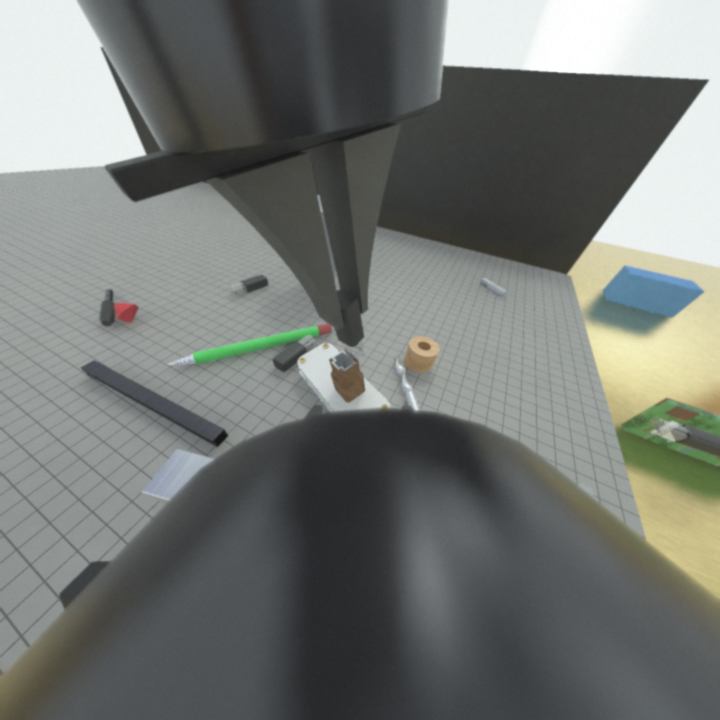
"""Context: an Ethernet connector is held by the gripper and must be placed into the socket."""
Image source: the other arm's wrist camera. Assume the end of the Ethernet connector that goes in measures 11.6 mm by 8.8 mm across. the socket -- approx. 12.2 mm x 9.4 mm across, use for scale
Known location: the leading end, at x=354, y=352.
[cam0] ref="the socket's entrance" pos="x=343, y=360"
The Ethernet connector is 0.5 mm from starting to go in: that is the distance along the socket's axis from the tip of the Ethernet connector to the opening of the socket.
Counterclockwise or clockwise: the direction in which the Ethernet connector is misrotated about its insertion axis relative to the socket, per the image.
counterclockwise
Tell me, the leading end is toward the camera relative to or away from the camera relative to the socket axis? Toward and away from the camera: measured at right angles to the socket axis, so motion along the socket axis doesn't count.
Away
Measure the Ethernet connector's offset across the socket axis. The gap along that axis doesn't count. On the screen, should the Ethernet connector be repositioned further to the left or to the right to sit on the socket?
It should be repositioned further to the left.
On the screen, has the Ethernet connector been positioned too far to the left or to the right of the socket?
It has been positioned too far to the right.
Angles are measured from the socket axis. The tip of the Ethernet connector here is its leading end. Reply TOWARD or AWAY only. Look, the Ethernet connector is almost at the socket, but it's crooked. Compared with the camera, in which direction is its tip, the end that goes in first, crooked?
AWAY
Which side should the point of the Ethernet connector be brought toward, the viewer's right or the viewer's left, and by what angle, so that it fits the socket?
The viewer's left, 3°
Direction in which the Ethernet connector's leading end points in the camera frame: [0.12, 0.56, 0.82]
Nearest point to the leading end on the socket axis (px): x=343, y=359
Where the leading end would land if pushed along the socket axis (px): x=354, y=353
